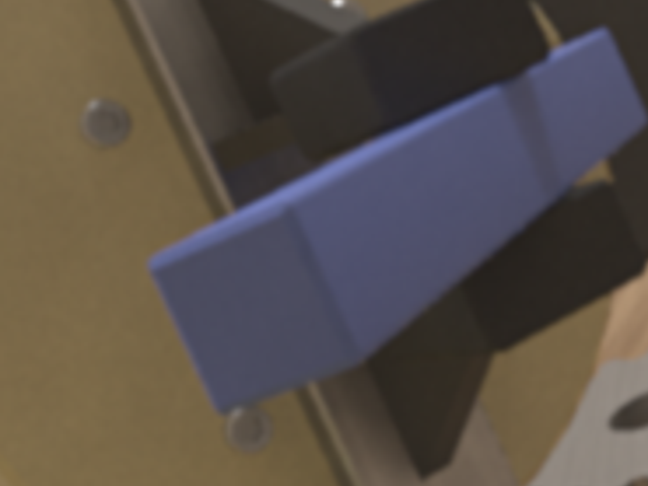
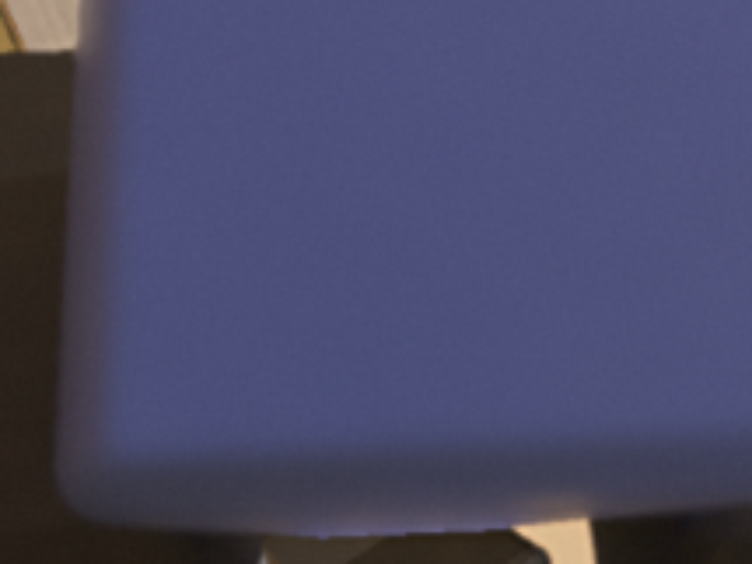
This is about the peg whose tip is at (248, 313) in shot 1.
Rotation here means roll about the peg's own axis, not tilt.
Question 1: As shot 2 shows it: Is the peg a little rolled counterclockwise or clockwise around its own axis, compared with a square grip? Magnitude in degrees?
0 deg

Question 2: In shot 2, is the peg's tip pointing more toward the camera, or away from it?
Away
